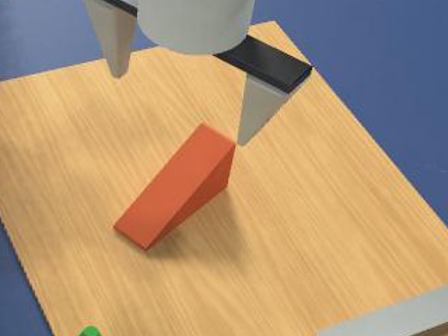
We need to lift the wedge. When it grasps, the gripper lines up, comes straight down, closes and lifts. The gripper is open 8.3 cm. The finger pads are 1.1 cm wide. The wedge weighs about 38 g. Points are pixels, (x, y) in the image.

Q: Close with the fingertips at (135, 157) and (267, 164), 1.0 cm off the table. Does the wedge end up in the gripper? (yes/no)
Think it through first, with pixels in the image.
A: Way in: clear.
The fingers overlap it by 2.8 cm from their tips.
They meet a corner or a slope.
That's too steep for friction to hold.
Answer: no
